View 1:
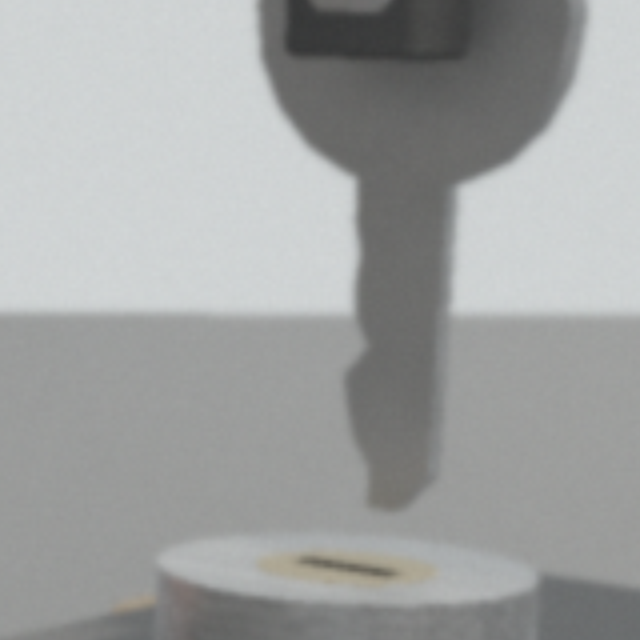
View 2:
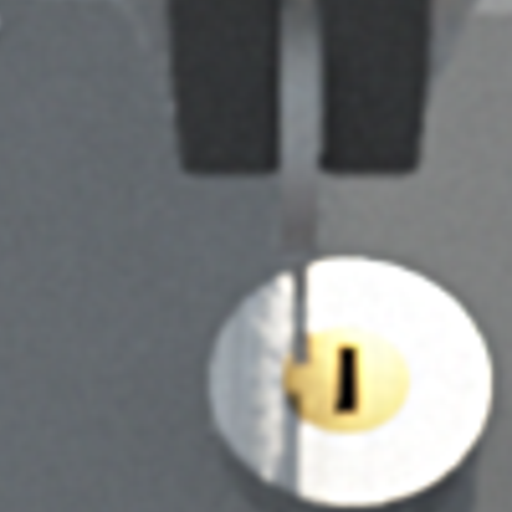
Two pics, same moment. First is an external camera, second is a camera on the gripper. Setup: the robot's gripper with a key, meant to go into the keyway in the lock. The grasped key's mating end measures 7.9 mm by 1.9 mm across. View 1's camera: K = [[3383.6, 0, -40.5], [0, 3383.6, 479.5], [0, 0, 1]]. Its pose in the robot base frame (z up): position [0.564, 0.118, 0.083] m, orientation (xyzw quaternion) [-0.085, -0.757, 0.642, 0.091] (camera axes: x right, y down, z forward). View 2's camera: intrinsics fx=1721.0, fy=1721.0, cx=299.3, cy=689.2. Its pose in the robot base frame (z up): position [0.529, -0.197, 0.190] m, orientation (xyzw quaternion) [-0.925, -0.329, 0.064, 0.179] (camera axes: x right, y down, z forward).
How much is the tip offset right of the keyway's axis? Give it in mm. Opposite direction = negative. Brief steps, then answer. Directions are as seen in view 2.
Tip at (299, 355), keyway at (347, 379)
Gap along the axis ≈ 4.0 mm
Pushed straight in, it lands at (299, 376)
Its miss has a component of 48.3 px left
Scale that way ≈ 9.63 px/mm
Offset = 48.3 / 9.63 = 5.0 mm
Final answer: -5.0
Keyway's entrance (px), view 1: (346, 567)
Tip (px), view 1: (385, 508)
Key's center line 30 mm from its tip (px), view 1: (411, 116)
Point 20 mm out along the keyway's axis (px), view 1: (359, 305)
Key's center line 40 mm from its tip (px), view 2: (299, 72)
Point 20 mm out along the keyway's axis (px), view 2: (353, 262)
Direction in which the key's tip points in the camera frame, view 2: [0.00, 0.39, 0.92]
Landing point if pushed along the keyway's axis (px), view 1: (383, 559)
